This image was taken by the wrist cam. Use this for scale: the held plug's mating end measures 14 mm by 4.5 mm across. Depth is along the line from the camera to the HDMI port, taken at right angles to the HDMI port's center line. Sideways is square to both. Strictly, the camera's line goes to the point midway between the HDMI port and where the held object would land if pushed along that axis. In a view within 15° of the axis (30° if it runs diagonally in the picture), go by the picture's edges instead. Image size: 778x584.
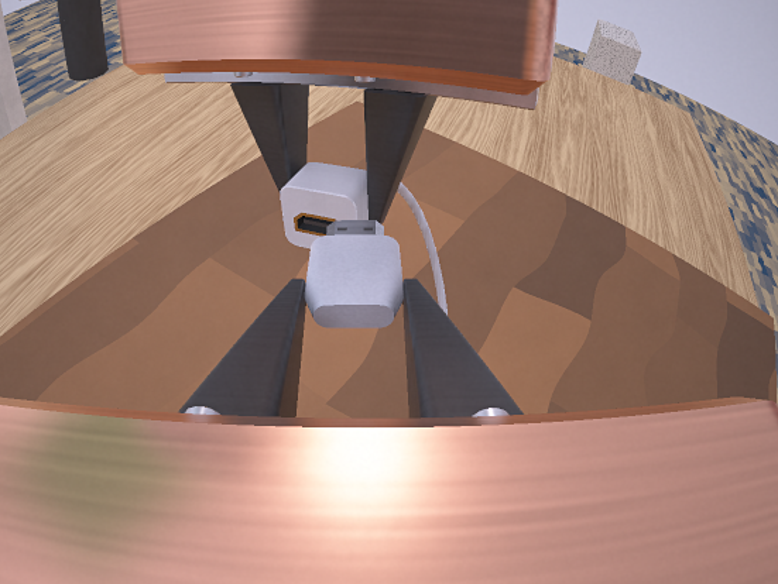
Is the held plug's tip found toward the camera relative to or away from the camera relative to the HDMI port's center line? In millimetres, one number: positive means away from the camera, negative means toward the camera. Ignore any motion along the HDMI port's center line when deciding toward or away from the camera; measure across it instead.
-20.3

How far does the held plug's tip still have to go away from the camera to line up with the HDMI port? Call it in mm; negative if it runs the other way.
20.3

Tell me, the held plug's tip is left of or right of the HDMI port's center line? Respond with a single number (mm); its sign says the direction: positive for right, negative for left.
8.1

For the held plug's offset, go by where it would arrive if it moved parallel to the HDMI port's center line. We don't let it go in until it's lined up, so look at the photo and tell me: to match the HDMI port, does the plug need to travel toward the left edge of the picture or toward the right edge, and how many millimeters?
Toward the left edge, 8.1 mm

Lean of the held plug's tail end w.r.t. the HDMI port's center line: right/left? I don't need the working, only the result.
Right

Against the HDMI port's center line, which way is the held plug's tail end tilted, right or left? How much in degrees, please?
Right, 17 degrees

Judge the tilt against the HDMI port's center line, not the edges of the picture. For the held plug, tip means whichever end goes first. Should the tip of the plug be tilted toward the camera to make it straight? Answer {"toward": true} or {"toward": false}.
{"toward": true}

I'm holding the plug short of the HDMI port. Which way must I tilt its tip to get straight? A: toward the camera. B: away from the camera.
A

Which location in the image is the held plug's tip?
(355, 227)

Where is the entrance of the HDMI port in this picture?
(319, 225)

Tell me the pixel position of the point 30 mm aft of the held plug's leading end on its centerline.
(353, 308)

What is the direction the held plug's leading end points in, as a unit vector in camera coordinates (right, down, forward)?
[0.03, -0.66, 0.75]

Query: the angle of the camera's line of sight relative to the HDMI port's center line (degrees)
43 degrees

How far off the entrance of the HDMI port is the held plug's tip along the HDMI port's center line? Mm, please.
14.1 mm

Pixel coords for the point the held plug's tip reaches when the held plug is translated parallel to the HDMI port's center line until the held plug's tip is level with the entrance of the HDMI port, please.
(375, 199)

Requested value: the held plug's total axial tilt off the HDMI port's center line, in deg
22 degrees
